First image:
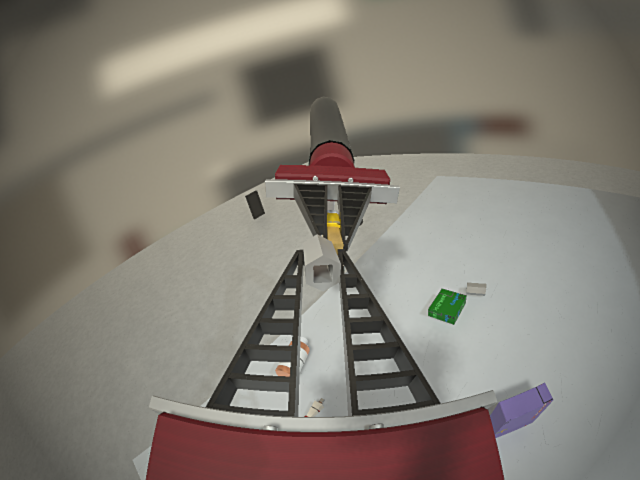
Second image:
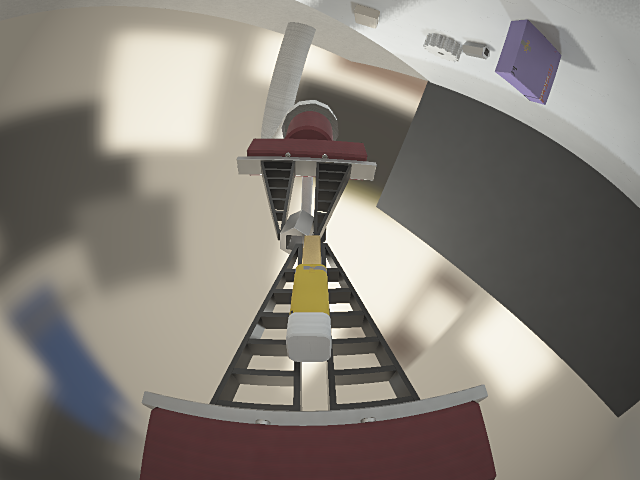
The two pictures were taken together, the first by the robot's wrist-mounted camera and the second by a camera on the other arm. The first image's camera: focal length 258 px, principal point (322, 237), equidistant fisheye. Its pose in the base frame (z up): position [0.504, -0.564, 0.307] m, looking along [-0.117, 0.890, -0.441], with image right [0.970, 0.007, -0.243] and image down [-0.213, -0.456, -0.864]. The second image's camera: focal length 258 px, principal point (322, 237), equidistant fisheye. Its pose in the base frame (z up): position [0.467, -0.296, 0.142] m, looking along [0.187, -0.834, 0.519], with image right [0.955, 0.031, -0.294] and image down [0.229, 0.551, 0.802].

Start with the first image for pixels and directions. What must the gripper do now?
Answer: Tilt the held hex adapter's back end 5 degrees to the left, pivoting on its leading end. Turn it 3 degrees clockwise, as seen from its back end. Move the held hex adapter 11.1 mm to the right and 1.8 mm further from the camera. Then push it straight on.
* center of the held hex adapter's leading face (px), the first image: (317, 249)
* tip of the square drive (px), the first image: (335, 250)
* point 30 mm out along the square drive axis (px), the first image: (338, 271)
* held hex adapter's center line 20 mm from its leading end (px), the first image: (320, 262)
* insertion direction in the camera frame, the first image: [-0.01, -0.32, 0.95]
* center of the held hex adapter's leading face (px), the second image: (293, 242)
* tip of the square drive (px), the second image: (312, 242)
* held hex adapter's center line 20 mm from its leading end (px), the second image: (299, 230)
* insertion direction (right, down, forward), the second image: [0.02, 0.42, -0.91]
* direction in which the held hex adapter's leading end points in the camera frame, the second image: [-0.07, 0.42, -0.91]
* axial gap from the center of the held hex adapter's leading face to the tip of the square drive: 1.0 mm
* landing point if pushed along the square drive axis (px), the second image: (293, 243)
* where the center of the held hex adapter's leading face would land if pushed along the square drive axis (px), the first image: (317, 249)
